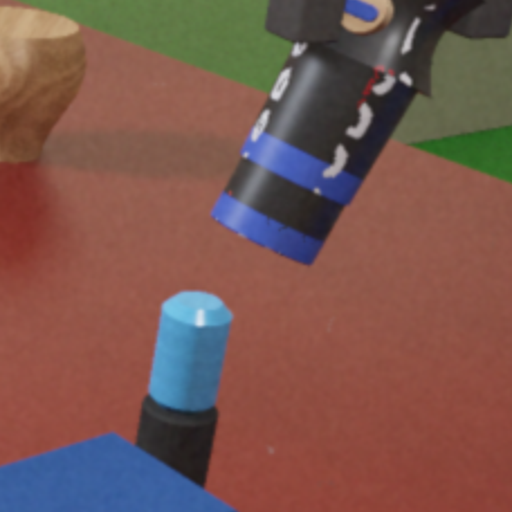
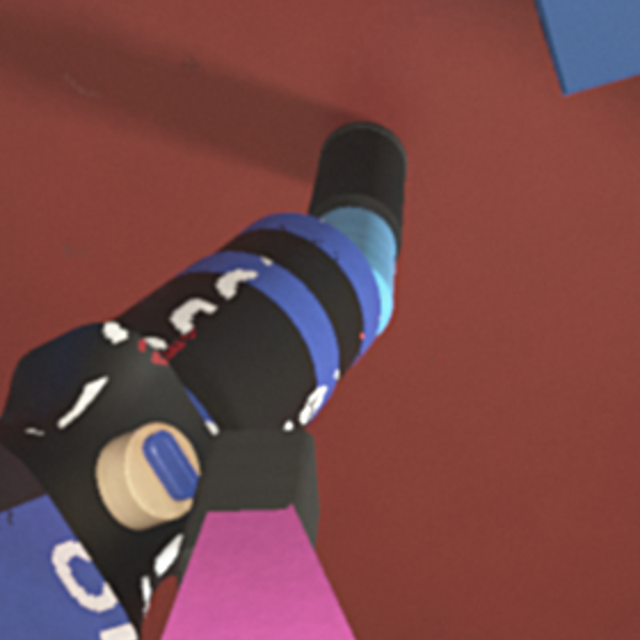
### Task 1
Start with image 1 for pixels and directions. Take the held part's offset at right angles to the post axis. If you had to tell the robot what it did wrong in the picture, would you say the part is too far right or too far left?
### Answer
I'd say it's too far right.
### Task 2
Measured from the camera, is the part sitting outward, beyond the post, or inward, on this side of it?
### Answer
Inward
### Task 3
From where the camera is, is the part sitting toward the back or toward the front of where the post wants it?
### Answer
front
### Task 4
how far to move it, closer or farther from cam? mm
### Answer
farther, 7.3 mm
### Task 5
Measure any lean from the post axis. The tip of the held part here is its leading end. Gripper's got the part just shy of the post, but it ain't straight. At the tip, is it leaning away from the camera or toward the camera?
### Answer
Toward
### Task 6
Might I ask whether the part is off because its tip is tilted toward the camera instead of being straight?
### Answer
Yes
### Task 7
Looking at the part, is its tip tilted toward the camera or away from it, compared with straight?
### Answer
toward
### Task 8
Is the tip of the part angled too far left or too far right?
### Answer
Too far left
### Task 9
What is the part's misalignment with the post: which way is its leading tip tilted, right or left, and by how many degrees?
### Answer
Left, 17.7 degrees
